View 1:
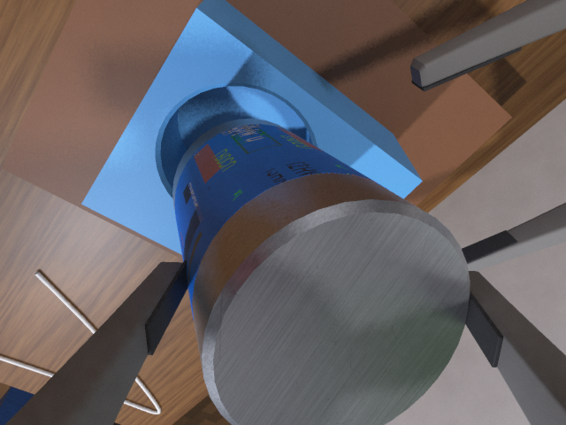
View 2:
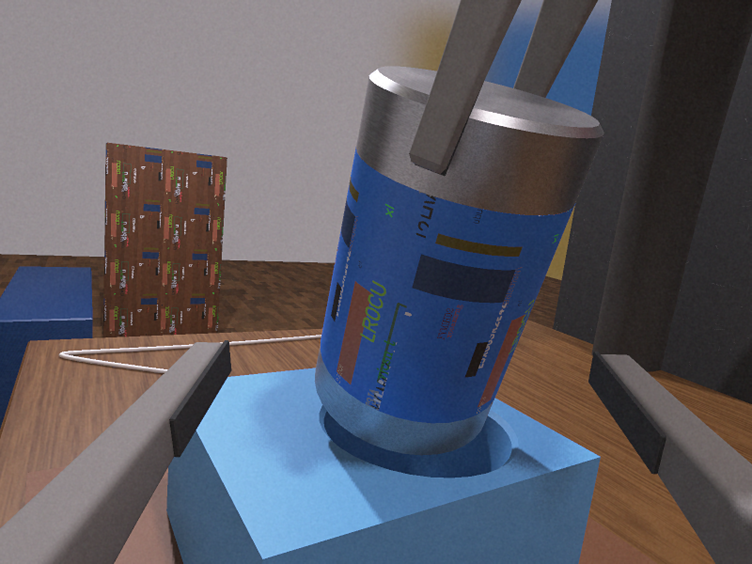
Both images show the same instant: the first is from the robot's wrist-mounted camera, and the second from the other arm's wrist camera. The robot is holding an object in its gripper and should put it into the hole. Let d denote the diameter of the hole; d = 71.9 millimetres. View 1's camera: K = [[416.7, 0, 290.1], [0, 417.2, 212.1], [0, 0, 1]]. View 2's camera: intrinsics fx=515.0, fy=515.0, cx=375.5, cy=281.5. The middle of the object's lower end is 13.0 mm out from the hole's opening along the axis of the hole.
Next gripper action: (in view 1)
Tilt the object's tail end 13° left and 14° farther from the camera, pivoting on its leading end. Shift the object 5.4 mm left and 6.5 mm closer to the camera. Then slide it straight in.
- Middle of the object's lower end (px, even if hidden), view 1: (247, 191)
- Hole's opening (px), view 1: (238, 164)
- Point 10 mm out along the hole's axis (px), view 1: (236, 174)
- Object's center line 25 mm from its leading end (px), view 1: (260, 210)
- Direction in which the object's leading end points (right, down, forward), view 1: [-0.31, -0.35, 0.88]
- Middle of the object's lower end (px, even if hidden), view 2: (400, 389)
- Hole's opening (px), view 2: (417, 422)
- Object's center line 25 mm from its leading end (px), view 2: (416, 336)
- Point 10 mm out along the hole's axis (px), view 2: (420, 397)
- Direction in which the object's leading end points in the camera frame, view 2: [-0.20, 0.85, 0.48]
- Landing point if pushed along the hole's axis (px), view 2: (396, 421)
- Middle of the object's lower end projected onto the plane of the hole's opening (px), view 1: (248, 177)

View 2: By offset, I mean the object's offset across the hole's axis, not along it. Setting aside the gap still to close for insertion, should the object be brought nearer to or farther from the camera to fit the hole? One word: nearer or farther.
farther

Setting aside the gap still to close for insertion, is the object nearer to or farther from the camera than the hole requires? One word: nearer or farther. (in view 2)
nearer
